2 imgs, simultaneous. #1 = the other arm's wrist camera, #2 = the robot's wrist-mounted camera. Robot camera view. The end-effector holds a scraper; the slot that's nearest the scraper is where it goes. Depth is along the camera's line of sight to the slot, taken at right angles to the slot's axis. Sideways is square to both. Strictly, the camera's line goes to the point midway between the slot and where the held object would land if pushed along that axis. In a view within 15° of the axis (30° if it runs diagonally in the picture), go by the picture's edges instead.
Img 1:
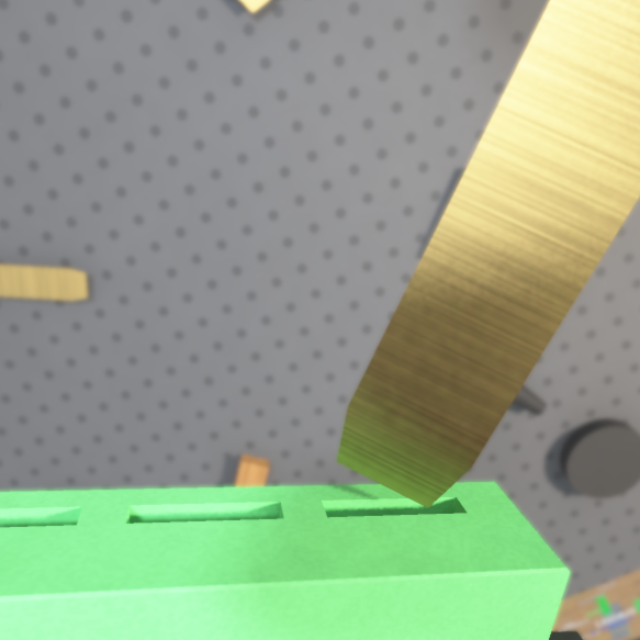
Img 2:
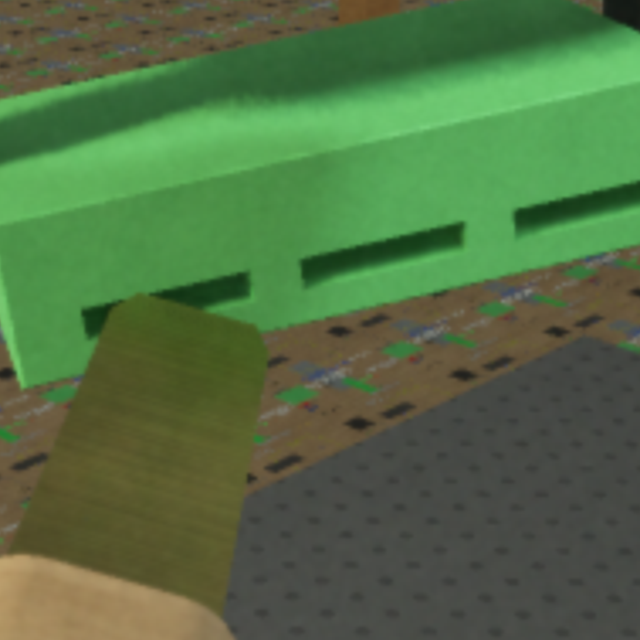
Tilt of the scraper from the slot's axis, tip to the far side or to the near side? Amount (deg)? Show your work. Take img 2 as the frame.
Tip at [196, 311]
50 mm back along its center line: [136, 512]
If it were straight, that would be at [321, 514]
The difference has a component of 82.7 px to the near side
At about 10.23 px/mm, that's 82.7 / 10.23 = 8.1 mm
Its tail end leans asin(8.1 / 50) = 9° that way, so its tip points to the far side
=> 9° to the far side
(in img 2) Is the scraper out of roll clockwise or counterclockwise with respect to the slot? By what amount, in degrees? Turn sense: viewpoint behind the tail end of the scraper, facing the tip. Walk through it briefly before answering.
Across its tip, its midline runs from [137, 295] to [255, 328]
Matched to the slot, that would run from [136, 318] to [256, 304]
So it's rolled about 23° clockwise
=> 23° clockwise
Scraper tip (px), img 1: [382, 483]
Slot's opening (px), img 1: [394, 506]
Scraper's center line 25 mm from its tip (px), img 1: [474, 317]
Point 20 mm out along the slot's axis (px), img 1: [417, 371]
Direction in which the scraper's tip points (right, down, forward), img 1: [-0.39, 0.85, 0.36]
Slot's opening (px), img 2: [168, 305]
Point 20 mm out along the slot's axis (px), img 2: [208, 372]
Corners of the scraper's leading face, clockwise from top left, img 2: [138, 292], [256, 325], [254, 331], [136, 298]
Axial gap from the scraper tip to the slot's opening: 3.8 mm
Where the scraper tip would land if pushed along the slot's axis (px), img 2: [188, 300]
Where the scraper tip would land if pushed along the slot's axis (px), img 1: [378, 507]
